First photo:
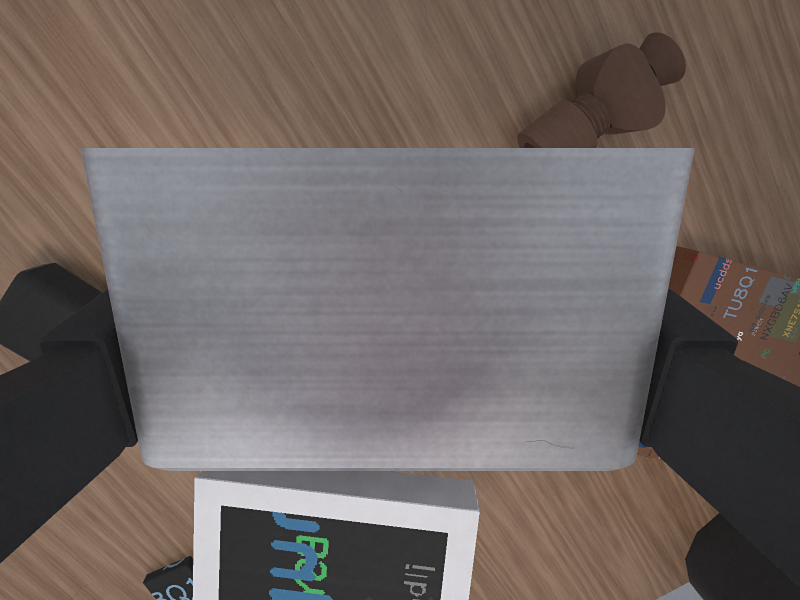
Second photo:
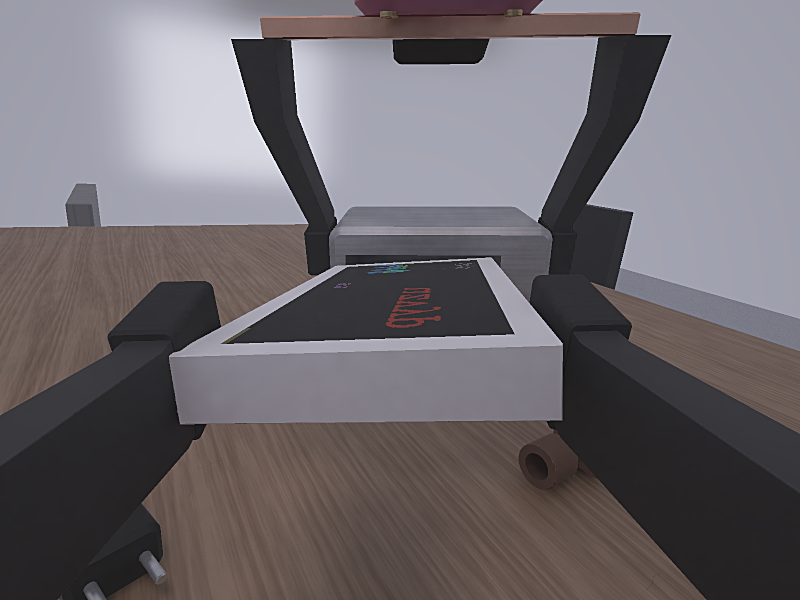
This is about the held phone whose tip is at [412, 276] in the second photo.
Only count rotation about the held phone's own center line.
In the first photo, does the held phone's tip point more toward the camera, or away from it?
Toward
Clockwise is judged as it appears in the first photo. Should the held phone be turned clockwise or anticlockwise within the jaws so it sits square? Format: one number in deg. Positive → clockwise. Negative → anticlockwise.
-3
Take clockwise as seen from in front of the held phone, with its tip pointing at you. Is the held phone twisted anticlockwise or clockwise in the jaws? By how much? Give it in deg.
Clockwise, 3°
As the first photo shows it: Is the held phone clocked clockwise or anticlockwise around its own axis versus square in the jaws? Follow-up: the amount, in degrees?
Clockwise, 3°
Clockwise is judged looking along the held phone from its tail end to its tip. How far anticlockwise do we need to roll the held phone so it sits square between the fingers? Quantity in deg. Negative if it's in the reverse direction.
-3
